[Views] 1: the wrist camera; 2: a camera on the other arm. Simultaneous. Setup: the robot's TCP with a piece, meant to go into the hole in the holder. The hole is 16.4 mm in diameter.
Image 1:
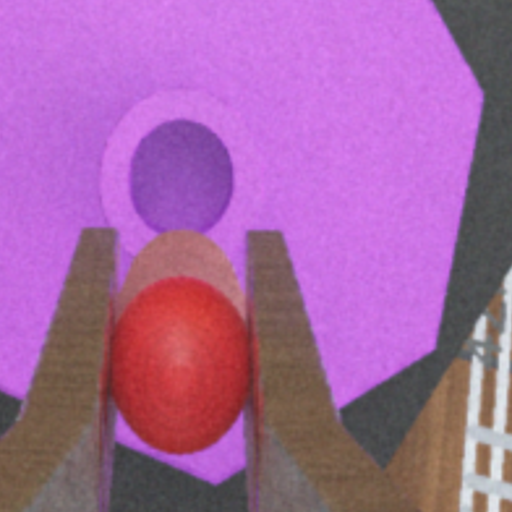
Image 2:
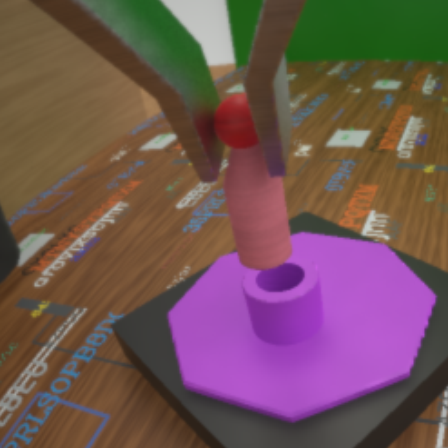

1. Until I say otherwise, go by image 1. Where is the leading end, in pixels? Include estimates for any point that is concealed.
[181, 296]
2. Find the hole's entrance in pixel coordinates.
[181, 178]
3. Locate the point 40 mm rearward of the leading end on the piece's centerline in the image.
[180, 361]
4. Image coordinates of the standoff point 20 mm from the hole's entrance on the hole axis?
[180, 185]
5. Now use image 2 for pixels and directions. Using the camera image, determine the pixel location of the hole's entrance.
[280, 276]
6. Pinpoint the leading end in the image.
[265, 255]
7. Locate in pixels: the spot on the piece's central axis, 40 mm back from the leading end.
[241, 121]
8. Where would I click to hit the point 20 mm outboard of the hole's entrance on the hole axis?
[270, 224]
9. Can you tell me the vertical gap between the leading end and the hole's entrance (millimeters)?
17.4 mm
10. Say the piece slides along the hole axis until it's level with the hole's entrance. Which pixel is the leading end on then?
[275, 302]
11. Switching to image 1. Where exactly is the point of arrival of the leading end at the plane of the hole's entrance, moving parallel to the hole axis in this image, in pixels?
[181, 278]
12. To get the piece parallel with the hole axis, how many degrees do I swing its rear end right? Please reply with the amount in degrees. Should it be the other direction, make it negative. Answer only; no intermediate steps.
0
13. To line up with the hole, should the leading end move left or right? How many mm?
Left, 0.1 mm
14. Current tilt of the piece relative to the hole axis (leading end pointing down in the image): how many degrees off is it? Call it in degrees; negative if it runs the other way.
0
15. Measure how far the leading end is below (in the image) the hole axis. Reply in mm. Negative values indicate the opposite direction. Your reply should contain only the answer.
+13.1
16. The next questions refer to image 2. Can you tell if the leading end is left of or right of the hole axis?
Left
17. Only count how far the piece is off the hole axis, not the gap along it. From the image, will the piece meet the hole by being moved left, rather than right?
No
